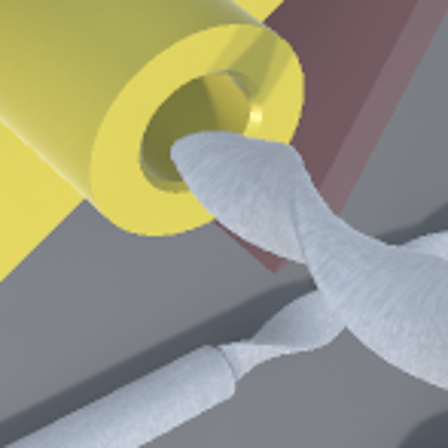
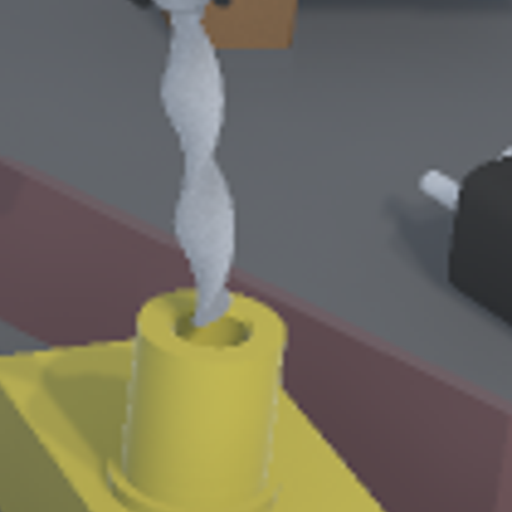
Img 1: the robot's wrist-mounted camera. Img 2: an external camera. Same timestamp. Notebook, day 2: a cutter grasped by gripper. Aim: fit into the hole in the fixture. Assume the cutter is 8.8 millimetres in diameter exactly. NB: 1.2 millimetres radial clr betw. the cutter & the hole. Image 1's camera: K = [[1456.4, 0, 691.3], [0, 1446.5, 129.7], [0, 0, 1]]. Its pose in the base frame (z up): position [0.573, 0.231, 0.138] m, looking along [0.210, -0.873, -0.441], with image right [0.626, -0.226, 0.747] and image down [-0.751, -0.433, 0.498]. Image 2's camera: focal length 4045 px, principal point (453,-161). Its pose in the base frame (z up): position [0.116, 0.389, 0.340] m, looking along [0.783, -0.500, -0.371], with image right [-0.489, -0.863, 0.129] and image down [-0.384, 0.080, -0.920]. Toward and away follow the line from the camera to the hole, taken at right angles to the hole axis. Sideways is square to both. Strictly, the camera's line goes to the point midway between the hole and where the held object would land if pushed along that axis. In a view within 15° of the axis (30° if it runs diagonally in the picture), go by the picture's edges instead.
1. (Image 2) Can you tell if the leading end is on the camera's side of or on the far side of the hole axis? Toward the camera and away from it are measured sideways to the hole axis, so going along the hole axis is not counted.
camera's side
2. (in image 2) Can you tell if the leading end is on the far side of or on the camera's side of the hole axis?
camera's side
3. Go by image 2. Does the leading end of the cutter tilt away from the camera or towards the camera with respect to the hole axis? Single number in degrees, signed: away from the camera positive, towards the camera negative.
5
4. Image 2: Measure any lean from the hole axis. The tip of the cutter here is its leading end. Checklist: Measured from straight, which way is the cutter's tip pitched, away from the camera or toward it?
The tip is pitched 5° away from the camera.
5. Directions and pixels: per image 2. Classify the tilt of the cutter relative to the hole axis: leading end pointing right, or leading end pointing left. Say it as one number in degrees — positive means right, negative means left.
10
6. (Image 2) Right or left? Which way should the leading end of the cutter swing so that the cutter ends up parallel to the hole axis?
left
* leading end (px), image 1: (215,151)
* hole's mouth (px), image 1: (203,132)
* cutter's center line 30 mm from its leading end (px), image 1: (414,308)
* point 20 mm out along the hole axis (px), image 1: (346,251)
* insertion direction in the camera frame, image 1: [-0.75, -0.50, 0.44]
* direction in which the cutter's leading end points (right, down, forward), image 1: [-0.70, -0.39, 0.60]
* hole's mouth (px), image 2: (211,325)
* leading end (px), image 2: (212,310)
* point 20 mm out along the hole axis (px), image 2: (226,205)
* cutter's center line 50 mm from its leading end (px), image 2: (184,13)
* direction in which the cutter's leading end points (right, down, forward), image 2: [0.05, 0.89, 0.45]
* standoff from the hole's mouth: 2.9 mm
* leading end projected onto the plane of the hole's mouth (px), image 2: (210,328)
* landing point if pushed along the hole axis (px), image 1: (195,134)
